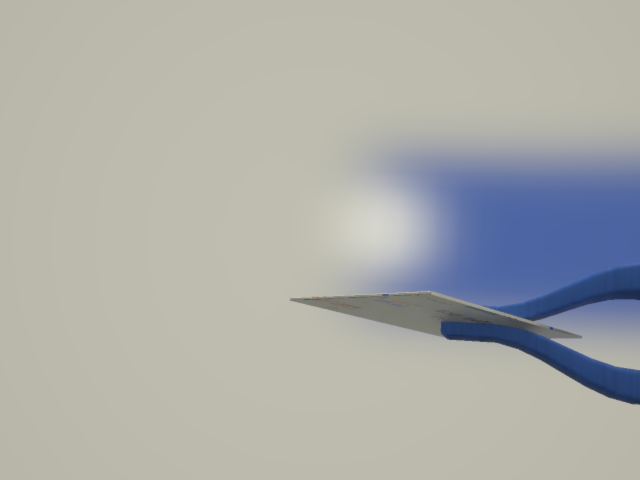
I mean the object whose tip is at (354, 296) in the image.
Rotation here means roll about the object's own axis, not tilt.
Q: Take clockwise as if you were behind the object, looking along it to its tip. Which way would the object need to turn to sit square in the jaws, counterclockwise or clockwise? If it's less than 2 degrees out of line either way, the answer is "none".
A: none
